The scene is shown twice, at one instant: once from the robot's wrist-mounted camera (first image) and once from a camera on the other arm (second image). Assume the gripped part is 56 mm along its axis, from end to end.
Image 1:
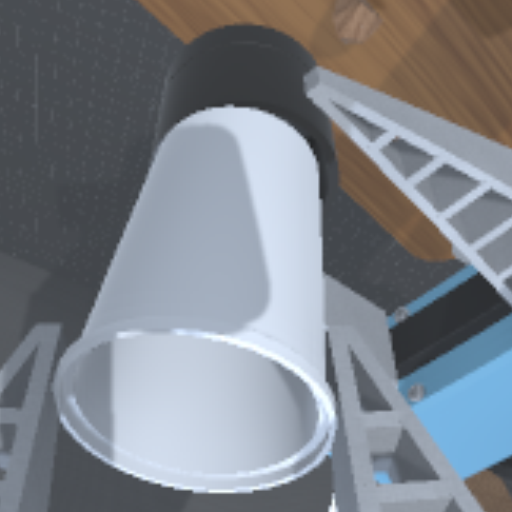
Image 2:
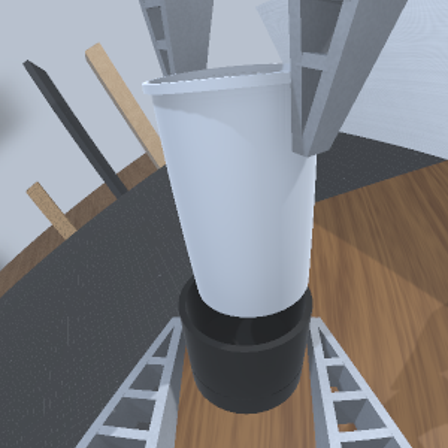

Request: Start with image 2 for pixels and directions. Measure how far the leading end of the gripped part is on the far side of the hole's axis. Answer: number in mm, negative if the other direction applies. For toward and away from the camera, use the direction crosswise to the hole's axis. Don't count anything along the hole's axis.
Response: 4.0
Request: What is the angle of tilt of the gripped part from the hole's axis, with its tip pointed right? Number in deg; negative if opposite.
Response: 4.1
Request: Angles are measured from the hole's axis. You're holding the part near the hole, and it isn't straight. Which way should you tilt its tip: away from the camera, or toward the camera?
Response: away
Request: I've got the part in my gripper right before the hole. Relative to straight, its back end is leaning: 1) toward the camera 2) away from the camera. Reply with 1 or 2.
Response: 2
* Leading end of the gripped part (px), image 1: (236, 176)
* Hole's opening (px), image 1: (244, 182)
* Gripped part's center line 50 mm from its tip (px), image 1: (198, 387)
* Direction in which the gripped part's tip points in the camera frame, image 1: [0.13, -0.61, 0.78]
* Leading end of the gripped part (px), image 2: (252, 278)
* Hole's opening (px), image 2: (245, 298)
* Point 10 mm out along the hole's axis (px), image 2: (244, 271)
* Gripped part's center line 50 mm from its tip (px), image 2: (235, 97)
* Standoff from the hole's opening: 3.7 mm
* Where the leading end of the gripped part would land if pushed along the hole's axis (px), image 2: (252, 288)
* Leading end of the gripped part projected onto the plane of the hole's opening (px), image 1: (236, 165)
